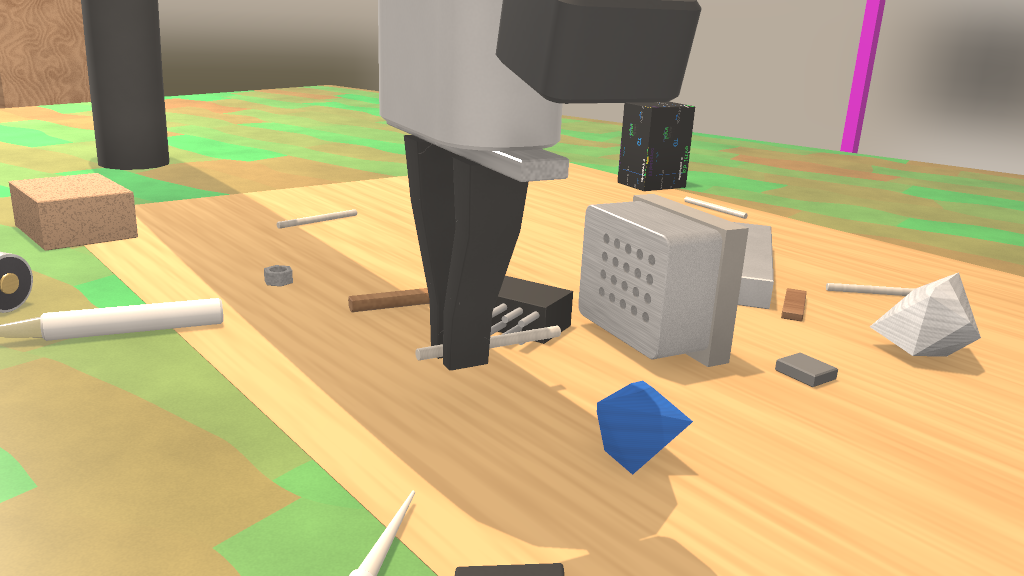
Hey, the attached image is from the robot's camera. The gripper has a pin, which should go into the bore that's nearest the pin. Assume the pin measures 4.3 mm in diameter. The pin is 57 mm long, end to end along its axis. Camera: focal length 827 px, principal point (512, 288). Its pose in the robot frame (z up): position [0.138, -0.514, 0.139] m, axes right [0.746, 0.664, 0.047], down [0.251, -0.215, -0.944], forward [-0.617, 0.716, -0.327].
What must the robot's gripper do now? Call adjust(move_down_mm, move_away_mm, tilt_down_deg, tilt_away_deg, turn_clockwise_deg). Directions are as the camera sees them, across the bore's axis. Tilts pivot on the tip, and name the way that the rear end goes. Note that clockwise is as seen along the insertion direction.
adjust(0.0, 0.0, -1, 0, 0)
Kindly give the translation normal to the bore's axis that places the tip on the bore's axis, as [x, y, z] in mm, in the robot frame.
[0.0, 0.0, 0.0]
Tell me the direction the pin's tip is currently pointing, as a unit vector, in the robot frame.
[0.35, 0.94, 0.01]
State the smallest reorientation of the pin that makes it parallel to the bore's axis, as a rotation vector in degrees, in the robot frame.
[0, 0, 0]
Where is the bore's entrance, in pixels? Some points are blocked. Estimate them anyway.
(645, 317)
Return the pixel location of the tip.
(558, 331)
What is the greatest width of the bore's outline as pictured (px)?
11 px
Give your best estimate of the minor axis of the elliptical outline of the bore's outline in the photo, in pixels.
7 px
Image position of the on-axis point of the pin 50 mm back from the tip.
(436, 351)
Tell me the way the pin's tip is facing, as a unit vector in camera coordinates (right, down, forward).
[0.88, -0.12, 0.45]
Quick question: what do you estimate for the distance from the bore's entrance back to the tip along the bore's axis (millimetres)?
41 mm
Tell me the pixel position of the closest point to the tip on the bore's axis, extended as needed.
(558, 331)
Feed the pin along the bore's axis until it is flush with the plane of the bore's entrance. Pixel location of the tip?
(645, 317)
